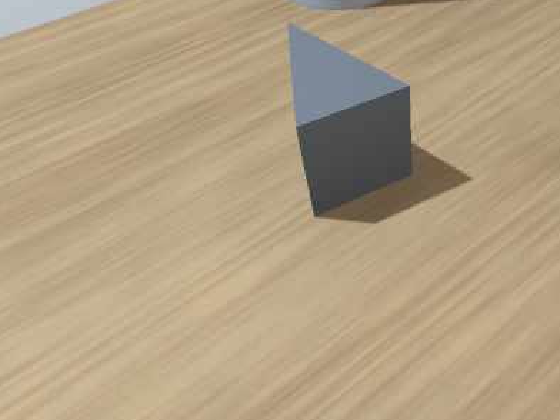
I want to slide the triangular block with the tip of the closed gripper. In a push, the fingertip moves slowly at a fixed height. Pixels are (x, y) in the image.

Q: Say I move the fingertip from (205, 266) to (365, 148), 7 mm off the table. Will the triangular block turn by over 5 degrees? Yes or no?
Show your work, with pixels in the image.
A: In the image, it goes mostly right.
The center of mass is at (336, 121). Projected to the push's height, it's at (340, 148).
The push's line passes below the center of mass.
Pushing right, below the center of mass, turns it counterclockwise.
Answer: Yes
